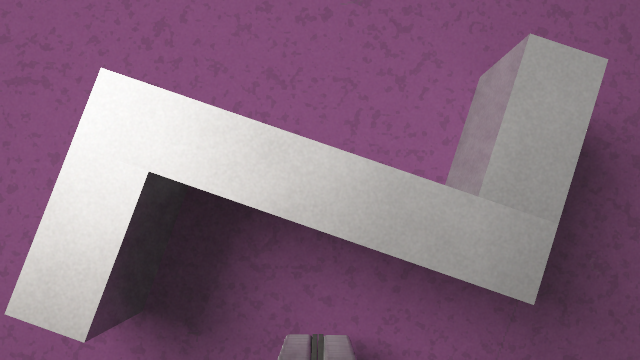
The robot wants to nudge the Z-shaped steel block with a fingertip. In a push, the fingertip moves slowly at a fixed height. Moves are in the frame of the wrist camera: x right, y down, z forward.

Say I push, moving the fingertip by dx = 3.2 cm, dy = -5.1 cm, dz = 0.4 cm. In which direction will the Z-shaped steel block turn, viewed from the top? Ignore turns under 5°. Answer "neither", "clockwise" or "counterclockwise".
counterclockwise
